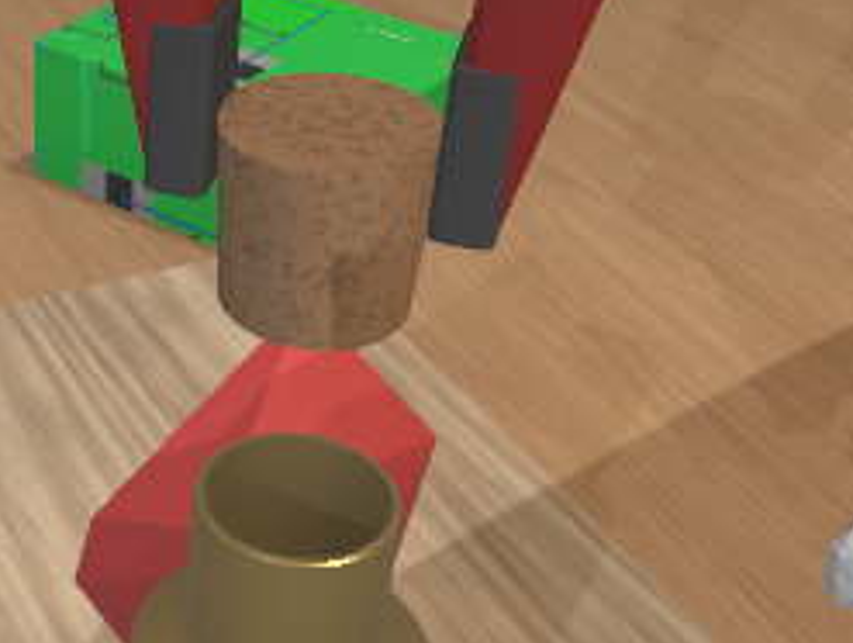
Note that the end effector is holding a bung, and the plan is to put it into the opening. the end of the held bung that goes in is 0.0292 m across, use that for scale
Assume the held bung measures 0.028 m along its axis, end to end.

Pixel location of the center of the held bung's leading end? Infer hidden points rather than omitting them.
[313, 295]

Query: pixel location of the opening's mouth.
[297, 494]

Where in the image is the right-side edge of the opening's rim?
[393, 506]

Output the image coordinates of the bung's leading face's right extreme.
[410, 306]

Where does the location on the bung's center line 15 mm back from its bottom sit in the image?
[322, 205]

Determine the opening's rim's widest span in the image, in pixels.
191

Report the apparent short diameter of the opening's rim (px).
121

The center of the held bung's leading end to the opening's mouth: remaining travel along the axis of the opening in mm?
39.3 mm

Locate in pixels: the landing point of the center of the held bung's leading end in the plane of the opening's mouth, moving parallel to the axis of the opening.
[291, 505]

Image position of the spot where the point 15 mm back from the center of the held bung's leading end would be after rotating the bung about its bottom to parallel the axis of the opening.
[322, 205]

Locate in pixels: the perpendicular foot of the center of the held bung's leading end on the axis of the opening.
[320, 286]

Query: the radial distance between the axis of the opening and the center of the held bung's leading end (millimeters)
3.0
